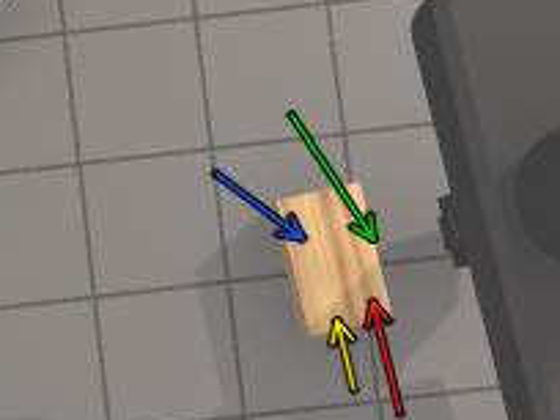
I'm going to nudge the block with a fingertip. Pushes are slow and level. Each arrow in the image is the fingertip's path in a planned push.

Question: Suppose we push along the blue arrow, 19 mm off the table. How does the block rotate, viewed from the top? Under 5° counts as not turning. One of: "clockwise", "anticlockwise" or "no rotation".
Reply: clockwise
